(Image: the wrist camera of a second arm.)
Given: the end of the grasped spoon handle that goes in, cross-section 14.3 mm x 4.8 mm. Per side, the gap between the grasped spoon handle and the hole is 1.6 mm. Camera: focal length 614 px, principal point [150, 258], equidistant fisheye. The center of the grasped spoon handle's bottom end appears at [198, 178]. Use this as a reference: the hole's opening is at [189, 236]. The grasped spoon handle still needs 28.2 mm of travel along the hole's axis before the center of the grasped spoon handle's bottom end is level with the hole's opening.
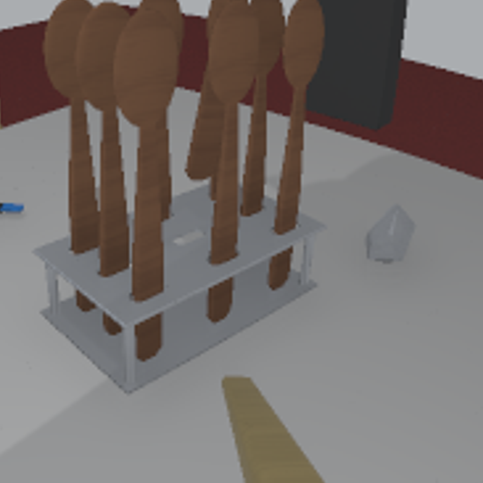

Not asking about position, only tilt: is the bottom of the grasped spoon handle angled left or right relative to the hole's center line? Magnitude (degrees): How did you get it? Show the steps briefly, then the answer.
Bottom at [198, 178]
30 mm back along its center line: [211, 118]
If it were straight, that would be at [200, 115]
The difference has a component of 10.9 px right
At about 2.36 px/mm, that's 10.9 / 2.36 = 4.6 mm
Its tail end leans asin(4.6 / 30) = 9° that way, so its bottom points left
So: 9 degrees left
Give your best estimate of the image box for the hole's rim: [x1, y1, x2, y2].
[172, 229, 205, 244]
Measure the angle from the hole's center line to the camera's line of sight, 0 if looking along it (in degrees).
60
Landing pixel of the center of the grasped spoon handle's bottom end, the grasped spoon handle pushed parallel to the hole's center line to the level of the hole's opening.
[196, 233]
